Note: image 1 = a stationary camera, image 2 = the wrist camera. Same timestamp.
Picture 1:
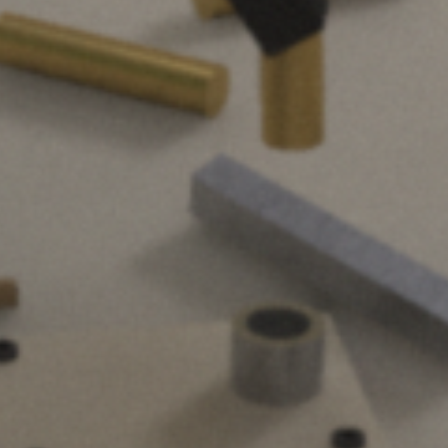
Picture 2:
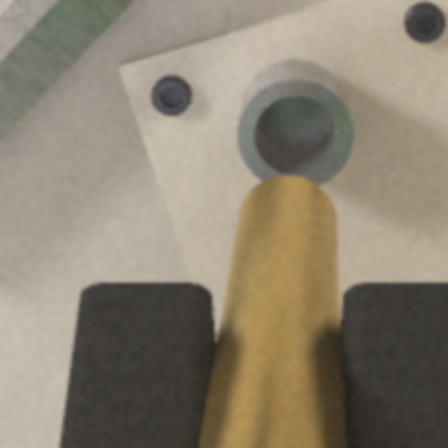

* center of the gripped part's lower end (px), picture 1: [292, 138]
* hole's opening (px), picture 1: [278, 323]
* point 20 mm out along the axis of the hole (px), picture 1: [282, 203]
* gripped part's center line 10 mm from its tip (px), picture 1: [292, 75]
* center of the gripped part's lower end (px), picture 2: [287, 221]
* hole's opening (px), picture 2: [295, 135]
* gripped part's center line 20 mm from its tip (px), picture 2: [280, 332]
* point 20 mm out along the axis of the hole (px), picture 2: [298, 194]
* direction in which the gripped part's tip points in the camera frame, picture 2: [0.04, -0.30, 0.95]
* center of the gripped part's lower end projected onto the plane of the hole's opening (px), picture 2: [285, 127]
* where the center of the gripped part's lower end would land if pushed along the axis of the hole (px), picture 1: [286, 320]
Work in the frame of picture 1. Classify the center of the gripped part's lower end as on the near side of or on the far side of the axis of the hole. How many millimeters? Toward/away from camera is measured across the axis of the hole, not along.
1.1 mm to the far side
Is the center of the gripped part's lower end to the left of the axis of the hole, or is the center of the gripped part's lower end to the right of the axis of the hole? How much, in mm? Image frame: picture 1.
1.2 mm right
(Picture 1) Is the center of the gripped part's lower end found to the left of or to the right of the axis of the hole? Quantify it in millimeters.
1.2 mm right
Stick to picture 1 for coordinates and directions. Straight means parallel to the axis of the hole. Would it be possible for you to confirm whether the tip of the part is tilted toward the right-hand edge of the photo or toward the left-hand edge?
It is tilted toward the right-hand edge.
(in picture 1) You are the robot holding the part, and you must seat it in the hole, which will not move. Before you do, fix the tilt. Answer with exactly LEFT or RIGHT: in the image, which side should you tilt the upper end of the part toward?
RIGHT
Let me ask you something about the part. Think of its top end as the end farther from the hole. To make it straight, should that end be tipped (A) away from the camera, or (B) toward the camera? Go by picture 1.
B
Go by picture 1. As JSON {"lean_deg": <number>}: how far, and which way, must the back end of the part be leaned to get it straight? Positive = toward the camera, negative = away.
{"lean_deg": 2}
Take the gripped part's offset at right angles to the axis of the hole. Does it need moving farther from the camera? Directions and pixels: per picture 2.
Yes.
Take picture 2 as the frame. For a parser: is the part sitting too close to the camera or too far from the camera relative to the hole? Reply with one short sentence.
It is too close to the camera.
